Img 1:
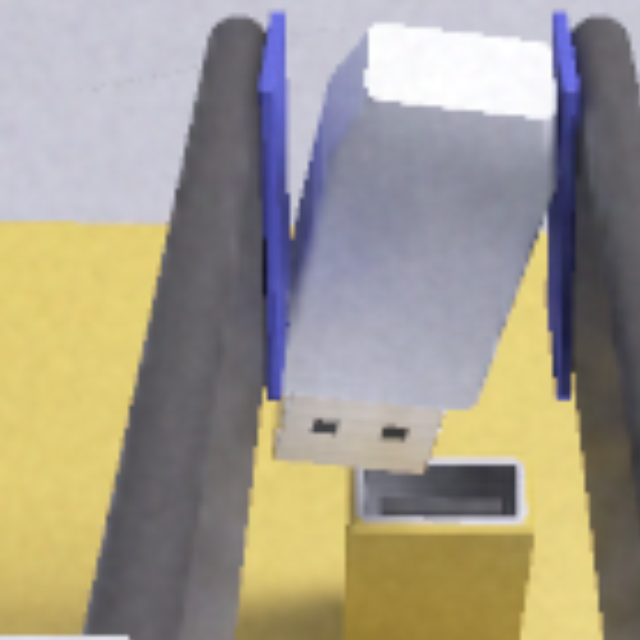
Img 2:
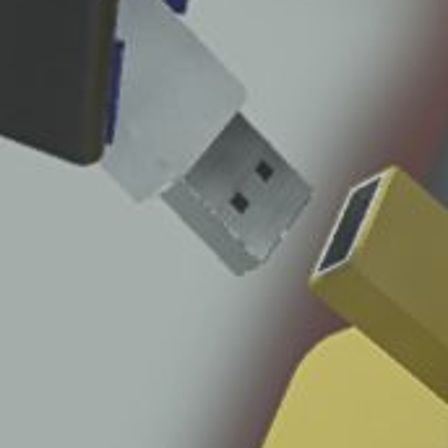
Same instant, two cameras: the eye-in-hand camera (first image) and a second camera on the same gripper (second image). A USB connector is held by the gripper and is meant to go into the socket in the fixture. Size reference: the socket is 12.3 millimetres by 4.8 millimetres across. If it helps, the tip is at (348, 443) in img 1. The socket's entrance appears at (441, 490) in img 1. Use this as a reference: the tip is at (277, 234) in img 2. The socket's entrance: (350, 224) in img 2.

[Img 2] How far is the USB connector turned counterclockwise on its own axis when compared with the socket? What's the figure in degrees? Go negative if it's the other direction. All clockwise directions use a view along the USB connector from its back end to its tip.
-1
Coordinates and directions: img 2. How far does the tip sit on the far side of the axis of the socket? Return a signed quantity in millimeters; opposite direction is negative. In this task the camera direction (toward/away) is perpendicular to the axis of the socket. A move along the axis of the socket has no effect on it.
-4.9
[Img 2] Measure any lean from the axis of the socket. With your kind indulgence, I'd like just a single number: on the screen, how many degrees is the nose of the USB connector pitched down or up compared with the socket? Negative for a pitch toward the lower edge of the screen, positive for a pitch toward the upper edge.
-6°
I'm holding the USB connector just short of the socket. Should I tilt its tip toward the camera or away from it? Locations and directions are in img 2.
Away from the camera.
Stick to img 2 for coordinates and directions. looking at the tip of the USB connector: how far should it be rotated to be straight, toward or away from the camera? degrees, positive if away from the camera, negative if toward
+5°
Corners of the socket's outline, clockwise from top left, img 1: (364, 463), (517, 465), (519, 518), (364, 516)
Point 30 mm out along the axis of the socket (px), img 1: (460, 275)
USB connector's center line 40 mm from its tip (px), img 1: (443, 128)
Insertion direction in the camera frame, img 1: [-0.04, 0.64, 0.77]
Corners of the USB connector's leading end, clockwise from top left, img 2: (290, 205), (316, 190), (263, 265), (237, 278)
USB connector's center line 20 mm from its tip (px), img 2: (141, 93)
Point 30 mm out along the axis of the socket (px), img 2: (138, 42)
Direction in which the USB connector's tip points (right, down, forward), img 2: [0.70, 0.71, 0.10]
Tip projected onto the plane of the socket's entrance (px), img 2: (327, 276)
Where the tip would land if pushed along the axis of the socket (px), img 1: (347, 489)
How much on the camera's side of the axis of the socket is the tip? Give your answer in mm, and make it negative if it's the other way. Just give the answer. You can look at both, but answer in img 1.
+0.4
